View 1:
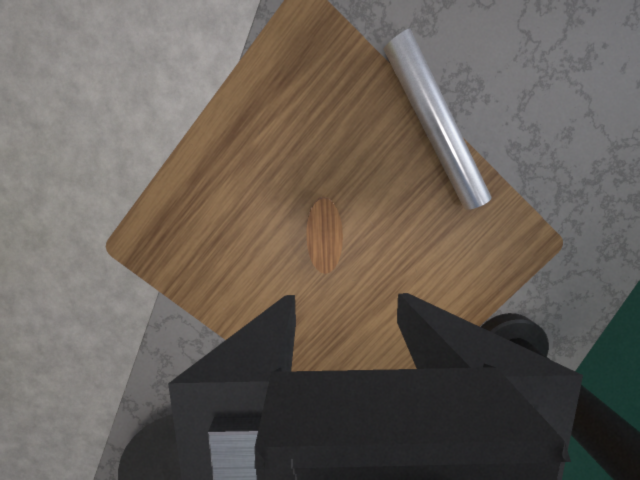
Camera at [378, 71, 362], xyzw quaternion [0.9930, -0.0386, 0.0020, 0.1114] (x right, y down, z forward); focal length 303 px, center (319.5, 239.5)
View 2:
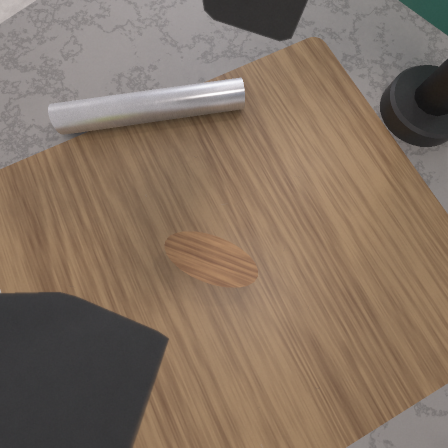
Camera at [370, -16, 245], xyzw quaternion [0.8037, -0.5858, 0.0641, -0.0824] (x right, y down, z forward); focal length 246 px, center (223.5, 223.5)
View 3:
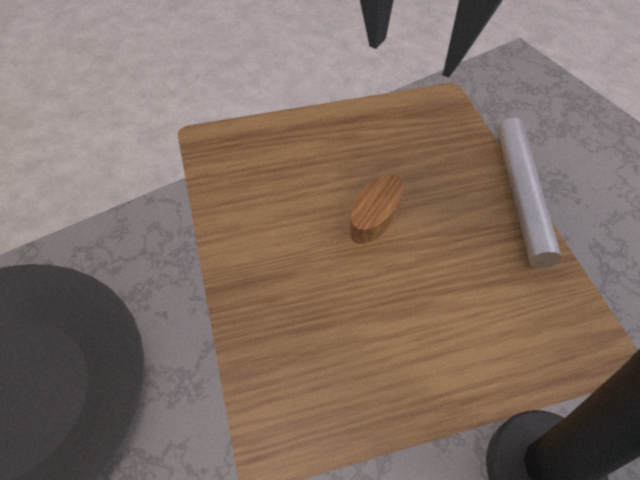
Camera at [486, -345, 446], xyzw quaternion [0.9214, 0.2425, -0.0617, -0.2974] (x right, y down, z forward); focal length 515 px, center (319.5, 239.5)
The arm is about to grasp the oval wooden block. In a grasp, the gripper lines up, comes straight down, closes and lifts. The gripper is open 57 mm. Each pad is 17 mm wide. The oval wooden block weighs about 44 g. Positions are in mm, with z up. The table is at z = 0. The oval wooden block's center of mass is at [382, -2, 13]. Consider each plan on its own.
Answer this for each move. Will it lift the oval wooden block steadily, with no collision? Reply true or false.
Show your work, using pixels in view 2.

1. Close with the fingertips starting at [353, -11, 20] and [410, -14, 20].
Open fingertips: [211, 294] and [233, 234]
Their height above the table: 20 mm
Way in: clear.
The fingers overlap it by 5 mm from their tips.
Width at the pads: 41 mm
Once gripped, the pads press on it head-on.
Weight: about 44 g
Center of mass: [211, 259], 11 mm horizontally from the middle of where it's gripped
The pads can hold that.
Answer: true

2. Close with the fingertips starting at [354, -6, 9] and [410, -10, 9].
Open fingertips: [206, 290] and [228, 234]
Their height above the table: 9 mm
Way in: clear.
The fingers overlap it by 17 mm from their tips.
Width at the pads: 40 mm
Once gripped, the pads press on it head-on.
Weight: about 44 g
Center of mass: [211, 259], 6 mm horizontally from the middle of where it's gripped
The pads can hold that.
Answer: true

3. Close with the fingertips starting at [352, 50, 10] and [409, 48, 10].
Open fingertips: [148, 273] and [172, 217]
Their height above the table: 10 mm
Way in: clear.
The fingers overlap it by 16 mm from their tips.
They meet a corner or a slope.
That's too steep for friction to hold.
Answer: false

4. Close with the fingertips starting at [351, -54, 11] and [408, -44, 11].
Open fingertips: [255, 309] and [262, 247]
Their height above the table: 11 mm
Way in: clear.
The fingers overlap it by 15 mm from their tips.
They meet a corner or a slope.
That's too steep for friction to hold.
Answer: false

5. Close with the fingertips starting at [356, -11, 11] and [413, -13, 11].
Open fingertips: [211, 289] and [232, 232]
Their height above the table: 11 mm
Way in: clear.
The fingers overlap it by 15 mm from their tips.
Width at the pads: 41 mm
Once gripped, the pads press on it head-on.
Weight: about 44 g
Center of mass: [211, 259], 10 mm horizontally from the middle of where it's gripped
The pads can hold that.
Answer: true

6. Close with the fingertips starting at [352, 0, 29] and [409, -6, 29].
Open fingertips: [197, 291] and [225, 231]
Their height above the table: 29 mm
Way in: clear.
Between the pads: nothing. They close 3 mm short of it.
Answer: false

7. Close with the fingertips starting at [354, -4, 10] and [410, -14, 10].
Open fingertips: [204, 289] and [232, 235]
Their height above the table: 10 mm
Way in: clear.
The fingers overlap it by 16 mm from their tips.
Width at the pads: 41 mm
Once gripped, the pads press on it head-on.
Weight: about 44 g
Center of mass: [211, 259], 7 mm horizontally from the middle of where it's gripped
The pads can hold that.
Answer: true

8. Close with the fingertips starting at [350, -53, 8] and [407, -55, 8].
Open fingertips: [253, 310] and [272, 251]
Their height above the table: 8 mm
Way in: clear.
The fingers overlap it by 18 mm from their tips.
They meet a corner or a slope.
That's too steep for friction to hold.
Answer: false
